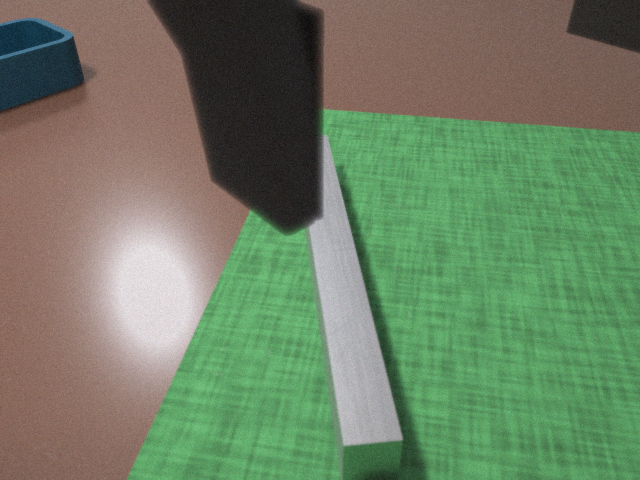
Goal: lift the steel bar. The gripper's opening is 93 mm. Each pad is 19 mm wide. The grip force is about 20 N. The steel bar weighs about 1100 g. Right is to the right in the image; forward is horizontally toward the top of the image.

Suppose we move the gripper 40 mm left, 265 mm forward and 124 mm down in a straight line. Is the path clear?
Yes.
